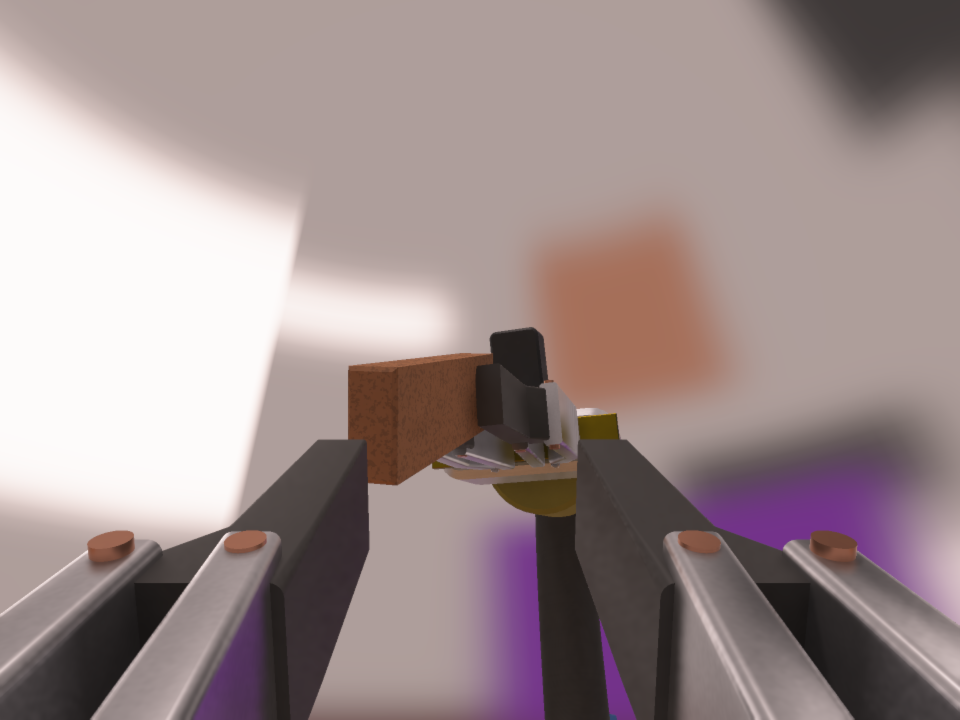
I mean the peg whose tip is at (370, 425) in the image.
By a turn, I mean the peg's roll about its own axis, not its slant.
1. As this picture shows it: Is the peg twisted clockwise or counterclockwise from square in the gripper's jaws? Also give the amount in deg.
clockwise, 9°
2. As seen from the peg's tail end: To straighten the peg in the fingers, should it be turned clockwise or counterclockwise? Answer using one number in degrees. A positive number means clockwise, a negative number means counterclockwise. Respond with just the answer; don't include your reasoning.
9
